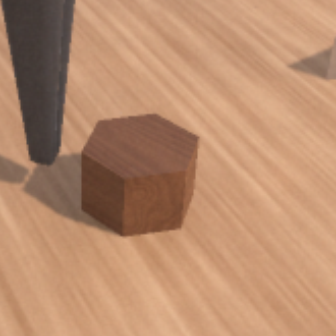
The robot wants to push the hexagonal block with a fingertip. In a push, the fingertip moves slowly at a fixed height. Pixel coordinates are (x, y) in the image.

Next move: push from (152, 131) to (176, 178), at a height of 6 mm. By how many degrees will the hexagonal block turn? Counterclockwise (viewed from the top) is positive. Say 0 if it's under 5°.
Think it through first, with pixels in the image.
In the image, it goes mostly down.
The center of mass is at (139, 173). Projected to the push's height, it's at (138, 189).
The push's line passes right of the center of mass.
Pushing down, right of the center of mass, turns it clockwise.
Answer: -31
